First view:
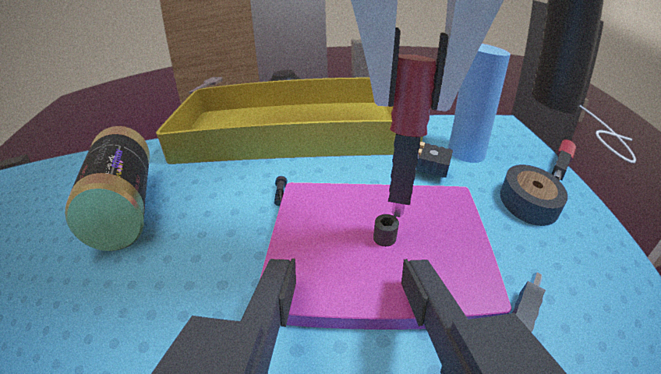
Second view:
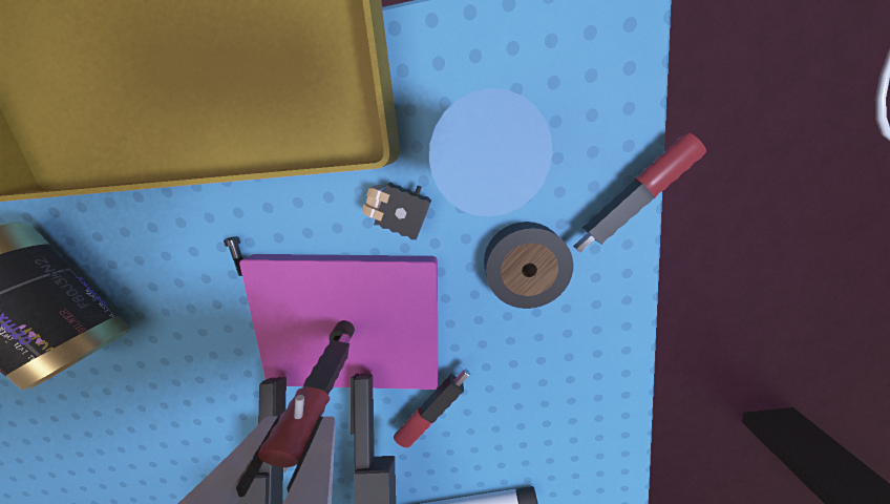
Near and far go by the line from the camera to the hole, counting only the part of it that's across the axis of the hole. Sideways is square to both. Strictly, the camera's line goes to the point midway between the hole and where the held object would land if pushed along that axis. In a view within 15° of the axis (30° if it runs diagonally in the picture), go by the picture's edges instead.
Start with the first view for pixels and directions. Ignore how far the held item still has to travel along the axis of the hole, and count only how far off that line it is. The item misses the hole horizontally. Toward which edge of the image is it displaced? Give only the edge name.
right

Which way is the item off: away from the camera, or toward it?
away

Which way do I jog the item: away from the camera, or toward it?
toward

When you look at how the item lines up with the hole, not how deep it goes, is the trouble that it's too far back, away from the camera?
Yes
